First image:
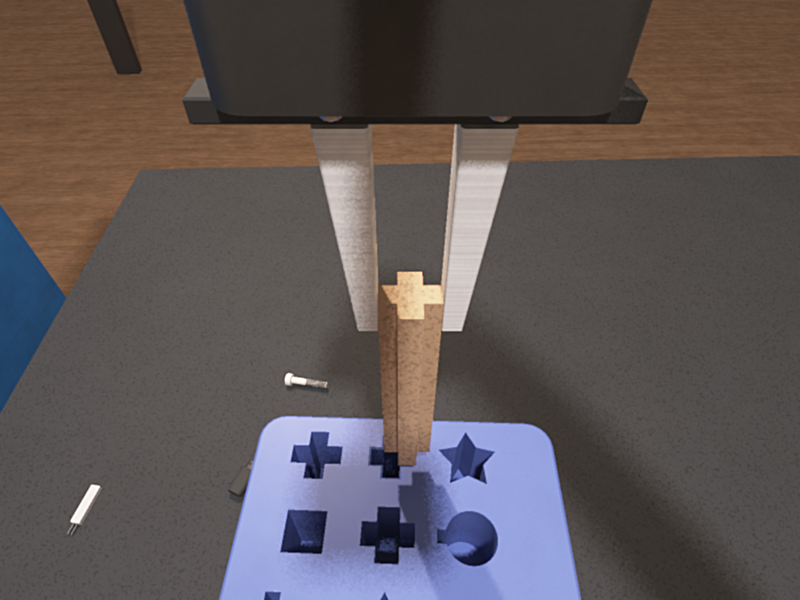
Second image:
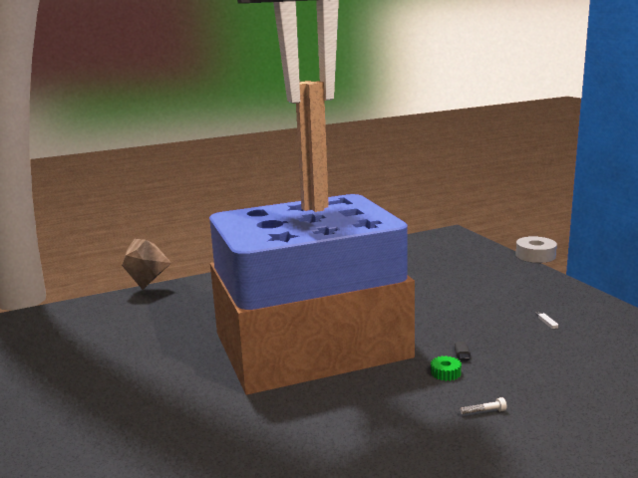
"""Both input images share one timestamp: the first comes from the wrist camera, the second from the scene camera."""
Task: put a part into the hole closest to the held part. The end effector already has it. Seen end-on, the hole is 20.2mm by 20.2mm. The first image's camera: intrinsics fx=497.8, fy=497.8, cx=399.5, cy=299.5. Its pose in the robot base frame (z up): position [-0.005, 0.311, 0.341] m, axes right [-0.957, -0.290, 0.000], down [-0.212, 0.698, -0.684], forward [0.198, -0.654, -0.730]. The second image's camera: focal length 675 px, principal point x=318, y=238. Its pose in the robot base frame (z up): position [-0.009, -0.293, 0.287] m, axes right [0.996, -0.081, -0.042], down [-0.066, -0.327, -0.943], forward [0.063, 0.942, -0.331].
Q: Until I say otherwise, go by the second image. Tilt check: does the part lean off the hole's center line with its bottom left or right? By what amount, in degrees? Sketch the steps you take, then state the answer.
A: Bottom at x=315, y=208
50 mm back along its center line: x=312, y=144
If it were straight, that would be at x=312, y=144
The difference has a component of 0.0 px left
At about 1.32 px/mm, that's 0.0 / 1.32 = 0.0 mm
Its upper end leans asin(0.0 / 50) = 0° that way
Answer: 0 deg
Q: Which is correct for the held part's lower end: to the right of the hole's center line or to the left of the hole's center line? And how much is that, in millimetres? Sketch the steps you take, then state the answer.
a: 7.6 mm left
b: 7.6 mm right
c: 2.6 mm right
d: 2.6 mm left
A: Bottom at x=315, y=208, hole at x=325, y=230
Gap along the axis ≈ 18.6 mm
Pushed straight in, it lands at x=316, y=230
Its miss has a component of 9.7 px left
Scale that way ≈ 1.27 px/mm
Offset = 9.7 / 1.27 = 7.6 mm
Answer: a
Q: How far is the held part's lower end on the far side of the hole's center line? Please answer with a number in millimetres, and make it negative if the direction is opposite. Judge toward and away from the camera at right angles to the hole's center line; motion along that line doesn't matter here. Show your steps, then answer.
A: The second image: bottom at x=315, y=208, hole at x=325, y=230
The first image: bottom at x=407, y=443, hole at x=391, y=456
Let g be the gap along the axis, d the offset away from the second image's camera, and s the offset to the right in the second image
s ≈ -7.6 mm
In the second image it looks 17.7 mm out along the axis: 0.95 g + 0.32 d = 17.7
In the first image it looks 5.3 mm out along the axis: 0.43 g - 0.83 d + 0.35 s = 5.3
Solving: g = 18.6 mm, d = 0.1 mm
Answer: 0.1
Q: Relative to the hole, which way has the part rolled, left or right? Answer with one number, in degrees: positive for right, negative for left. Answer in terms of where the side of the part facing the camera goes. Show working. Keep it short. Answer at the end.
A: Across its bottom, its midline runs from x=303, y=209 to x=326, y=206
Matched to the hole, that would run from x=302, y=209 to x=326, y=206
So it's rolled about 2° right
Answer: 2
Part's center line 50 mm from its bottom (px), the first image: x=408, y=380
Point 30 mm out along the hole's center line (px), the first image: x=390, y=425
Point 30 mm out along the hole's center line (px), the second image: x=324, y=193
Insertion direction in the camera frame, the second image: [0.04, 0.94, 0.33]
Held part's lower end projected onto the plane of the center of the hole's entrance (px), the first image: x=406, y=462
